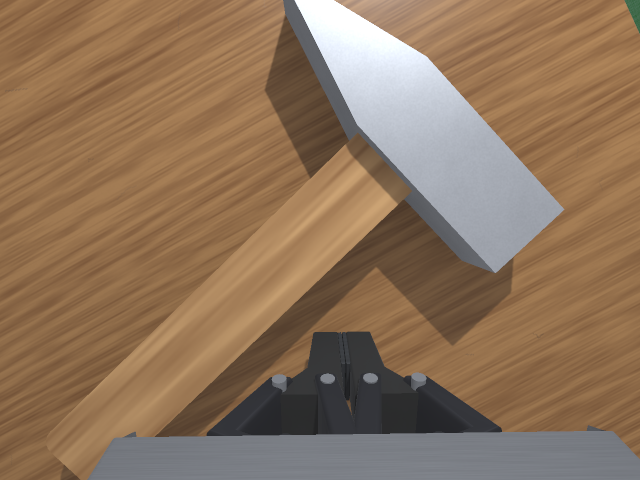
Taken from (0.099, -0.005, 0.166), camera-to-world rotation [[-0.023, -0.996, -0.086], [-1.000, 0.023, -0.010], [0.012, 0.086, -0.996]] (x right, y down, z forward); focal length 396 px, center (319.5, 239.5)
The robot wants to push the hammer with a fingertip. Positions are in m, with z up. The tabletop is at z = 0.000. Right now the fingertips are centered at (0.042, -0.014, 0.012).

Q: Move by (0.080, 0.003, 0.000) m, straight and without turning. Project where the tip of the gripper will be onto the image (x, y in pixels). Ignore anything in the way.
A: (330, 144)

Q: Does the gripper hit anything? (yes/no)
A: yes

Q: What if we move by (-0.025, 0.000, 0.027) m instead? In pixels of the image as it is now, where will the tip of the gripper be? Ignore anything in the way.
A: (348, 449)

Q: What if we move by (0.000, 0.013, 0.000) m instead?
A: (309, 349)
